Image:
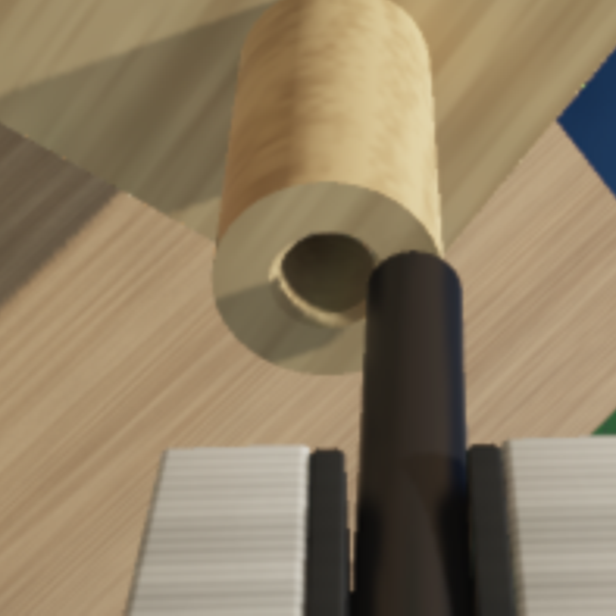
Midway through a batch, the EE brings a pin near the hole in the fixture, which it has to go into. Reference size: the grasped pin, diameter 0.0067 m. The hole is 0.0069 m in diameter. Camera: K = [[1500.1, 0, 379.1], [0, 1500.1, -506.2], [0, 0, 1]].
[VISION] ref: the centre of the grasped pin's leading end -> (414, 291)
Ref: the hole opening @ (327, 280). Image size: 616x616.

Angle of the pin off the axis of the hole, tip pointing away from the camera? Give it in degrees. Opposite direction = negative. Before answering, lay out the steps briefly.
If it were straight, the pin would be seen about 43° from end-on
It's seen about 42° from end-on
Its rear end leans 43 - 42 = 1° nearer to the camera, so its tip points further from the camera
So: 1
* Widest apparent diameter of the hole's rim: 97 px
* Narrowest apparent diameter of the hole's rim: 81 px
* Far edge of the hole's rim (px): (328, 320)
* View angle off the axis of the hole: 42 deg
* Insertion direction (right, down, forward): [-0.01, -0.25, 0.97]
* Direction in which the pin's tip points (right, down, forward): [0.03, -0.24, 0.97]
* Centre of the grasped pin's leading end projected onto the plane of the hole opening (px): (414, 275)
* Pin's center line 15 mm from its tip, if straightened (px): (422, 483)
